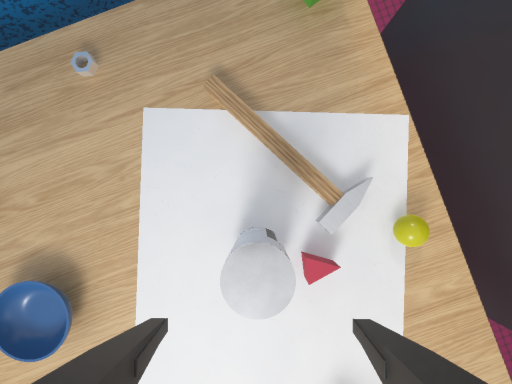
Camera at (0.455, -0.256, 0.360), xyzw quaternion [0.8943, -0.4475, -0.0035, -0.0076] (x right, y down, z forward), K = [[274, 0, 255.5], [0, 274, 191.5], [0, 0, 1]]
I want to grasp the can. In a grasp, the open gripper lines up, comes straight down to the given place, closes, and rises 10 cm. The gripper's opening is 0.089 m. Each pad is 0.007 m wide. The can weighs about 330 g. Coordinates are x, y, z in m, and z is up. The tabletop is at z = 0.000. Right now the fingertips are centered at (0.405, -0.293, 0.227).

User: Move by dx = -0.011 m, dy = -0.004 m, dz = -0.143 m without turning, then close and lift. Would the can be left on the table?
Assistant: No

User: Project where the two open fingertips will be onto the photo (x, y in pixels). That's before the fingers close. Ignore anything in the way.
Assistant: (212, 268) and (300, 268)

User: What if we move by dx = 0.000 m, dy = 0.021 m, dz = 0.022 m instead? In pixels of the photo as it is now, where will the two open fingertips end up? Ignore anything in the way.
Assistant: (108, 318) and (328, 319)

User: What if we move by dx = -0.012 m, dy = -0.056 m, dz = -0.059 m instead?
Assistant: (249, 346) and (378, 347)
